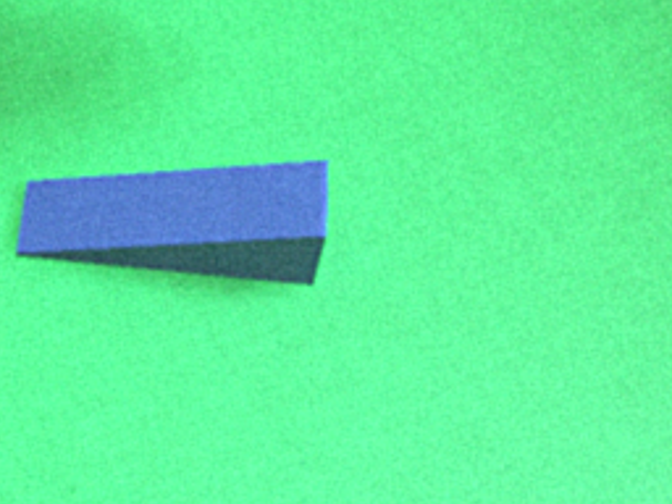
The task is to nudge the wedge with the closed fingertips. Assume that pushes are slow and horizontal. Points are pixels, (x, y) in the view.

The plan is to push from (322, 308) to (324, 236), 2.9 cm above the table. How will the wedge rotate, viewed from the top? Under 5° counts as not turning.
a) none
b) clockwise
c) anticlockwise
c
